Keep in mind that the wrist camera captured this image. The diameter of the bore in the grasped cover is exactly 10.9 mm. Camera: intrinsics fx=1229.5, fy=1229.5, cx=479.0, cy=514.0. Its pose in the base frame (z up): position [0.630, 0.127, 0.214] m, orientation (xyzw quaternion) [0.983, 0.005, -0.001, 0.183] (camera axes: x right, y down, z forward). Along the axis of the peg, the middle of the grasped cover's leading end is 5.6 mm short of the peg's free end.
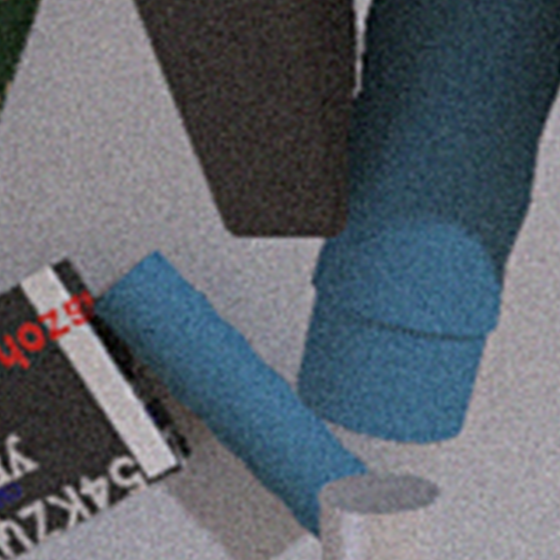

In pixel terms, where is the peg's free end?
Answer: (380, 492)
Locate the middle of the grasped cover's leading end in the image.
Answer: (379, 408)
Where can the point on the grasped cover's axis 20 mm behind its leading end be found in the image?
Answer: (434, 177)
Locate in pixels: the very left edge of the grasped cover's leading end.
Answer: (294, 390)
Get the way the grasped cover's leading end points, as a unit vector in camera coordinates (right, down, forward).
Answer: [-0.25, 0.88, 0.39]
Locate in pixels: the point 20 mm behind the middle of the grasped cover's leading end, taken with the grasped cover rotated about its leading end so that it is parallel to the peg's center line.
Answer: (374, 167)
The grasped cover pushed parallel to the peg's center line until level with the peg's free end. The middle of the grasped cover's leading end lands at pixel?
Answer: (380, 469)
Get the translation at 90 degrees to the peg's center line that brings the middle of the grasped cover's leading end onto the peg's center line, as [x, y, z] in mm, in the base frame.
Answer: [0.4, 0.0, 5.8]
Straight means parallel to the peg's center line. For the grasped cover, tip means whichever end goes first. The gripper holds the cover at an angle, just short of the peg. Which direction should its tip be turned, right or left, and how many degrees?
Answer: Right, 14 degrees
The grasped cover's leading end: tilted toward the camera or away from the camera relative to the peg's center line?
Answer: away
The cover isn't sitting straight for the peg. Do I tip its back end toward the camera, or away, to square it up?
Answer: Away
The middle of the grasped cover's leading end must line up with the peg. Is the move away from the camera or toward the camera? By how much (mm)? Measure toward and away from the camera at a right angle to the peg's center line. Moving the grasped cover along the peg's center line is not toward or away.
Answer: 5.8 mm toward
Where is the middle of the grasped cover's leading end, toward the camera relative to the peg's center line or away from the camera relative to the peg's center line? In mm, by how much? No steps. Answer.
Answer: 5.8 mm away
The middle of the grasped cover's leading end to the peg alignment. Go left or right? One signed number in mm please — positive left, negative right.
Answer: 0.1
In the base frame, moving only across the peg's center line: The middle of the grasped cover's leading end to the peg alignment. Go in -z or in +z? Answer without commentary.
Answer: +z
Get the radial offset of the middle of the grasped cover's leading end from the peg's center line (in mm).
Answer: 5.8
